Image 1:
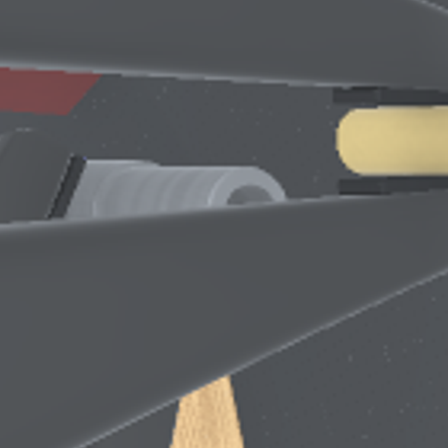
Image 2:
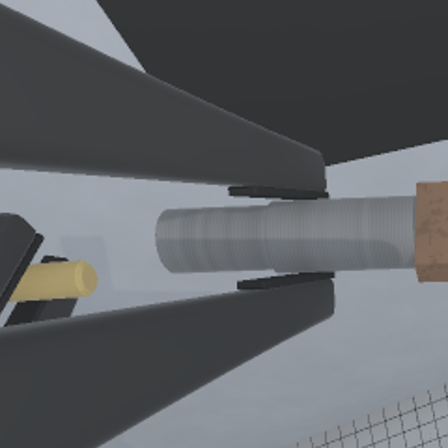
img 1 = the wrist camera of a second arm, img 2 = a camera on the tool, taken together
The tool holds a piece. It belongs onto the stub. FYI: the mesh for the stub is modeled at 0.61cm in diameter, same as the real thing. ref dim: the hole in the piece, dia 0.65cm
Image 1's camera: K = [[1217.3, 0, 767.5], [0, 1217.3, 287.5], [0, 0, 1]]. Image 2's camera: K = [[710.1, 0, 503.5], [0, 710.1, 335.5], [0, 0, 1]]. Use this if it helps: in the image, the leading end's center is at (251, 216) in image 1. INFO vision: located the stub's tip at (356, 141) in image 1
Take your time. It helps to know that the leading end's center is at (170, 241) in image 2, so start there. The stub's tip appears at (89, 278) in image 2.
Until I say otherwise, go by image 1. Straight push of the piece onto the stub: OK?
Not yet. Swing the piece's rear end 2 deg farther from the camera, pivoting on its leading end. Move the piece 7 mm up in the image and 1 mm closer to the camera. Then guide it straight on.
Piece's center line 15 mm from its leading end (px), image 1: (153, 213)
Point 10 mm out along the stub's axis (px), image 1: (284, 142)
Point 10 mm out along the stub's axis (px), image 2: (149, 274)
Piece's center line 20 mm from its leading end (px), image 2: (296, 236)
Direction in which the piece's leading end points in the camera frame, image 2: [-1.00, 0.04, 0.01]
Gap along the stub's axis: 17 mm
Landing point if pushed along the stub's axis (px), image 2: (65, 248)
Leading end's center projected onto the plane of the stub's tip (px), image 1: (367, 220)
